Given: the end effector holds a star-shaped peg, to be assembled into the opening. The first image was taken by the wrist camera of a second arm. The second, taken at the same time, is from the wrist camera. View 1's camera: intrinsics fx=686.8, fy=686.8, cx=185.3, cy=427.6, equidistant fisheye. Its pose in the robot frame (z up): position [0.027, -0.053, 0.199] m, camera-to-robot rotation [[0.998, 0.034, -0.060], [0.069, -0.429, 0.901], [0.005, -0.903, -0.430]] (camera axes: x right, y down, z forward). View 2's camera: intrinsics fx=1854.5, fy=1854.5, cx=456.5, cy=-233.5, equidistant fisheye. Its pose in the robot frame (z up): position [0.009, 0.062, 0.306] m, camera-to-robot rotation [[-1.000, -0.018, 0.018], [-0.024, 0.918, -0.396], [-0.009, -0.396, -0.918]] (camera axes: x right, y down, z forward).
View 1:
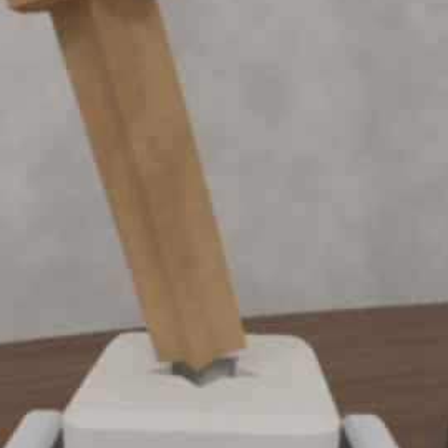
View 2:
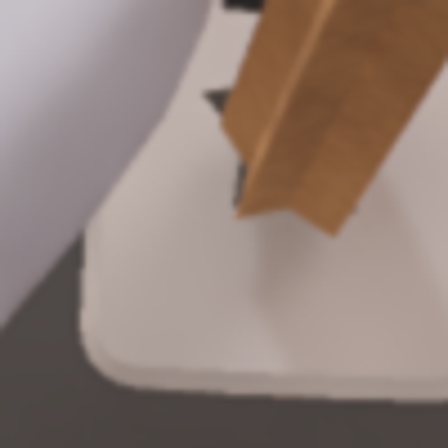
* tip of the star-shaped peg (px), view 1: (203,348)
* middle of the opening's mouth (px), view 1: (202,368)
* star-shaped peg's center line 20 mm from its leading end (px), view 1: (164,208)
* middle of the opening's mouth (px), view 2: (297,127)
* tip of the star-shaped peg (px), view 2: (294,164)
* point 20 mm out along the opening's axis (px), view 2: (271,81)
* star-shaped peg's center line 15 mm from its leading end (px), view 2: (329,94)
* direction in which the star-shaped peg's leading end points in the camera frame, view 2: [-0.24, 0.51, 0.83]
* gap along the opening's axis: 0.0019 m
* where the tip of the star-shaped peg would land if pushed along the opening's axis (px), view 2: (296,167)
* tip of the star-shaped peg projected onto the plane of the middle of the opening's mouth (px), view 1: (203,361)

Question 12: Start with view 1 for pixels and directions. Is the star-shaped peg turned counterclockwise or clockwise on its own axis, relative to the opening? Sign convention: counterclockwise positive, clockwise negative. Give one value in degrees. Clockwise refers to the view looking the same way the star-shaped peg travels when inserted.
-6

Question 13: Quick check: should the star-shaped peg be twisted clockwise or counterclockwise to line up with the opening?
counterclockwise

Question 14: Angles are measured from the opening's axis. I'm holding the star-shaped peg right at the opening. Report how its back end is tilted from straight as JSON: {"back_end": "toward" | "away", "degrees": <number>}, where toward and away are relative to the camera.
{"back_end": "toward", "degrees": 11}

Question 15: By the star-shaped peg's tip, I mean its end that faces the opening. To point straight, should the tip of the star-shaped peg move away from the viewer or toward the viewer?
toward

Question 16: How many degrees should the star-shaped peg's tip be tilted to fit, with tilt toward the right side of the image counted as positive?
-14°

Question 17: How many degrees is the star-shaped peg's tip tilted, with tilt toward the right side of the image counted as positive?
14°

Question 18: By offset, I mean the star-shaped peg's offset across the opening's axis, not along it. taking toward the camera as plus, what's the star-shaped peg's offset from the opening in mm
-3.1 mm

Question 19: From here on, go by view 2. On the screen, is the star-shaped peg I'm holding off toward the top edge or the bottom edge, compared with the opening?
bottom

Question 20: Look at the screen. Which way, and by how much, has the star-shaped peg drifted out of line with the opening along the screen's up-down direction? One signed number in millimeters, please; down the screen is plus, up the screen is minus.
+3.1 mm

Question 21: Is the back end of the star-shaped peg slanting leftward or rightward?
It slants rightward.
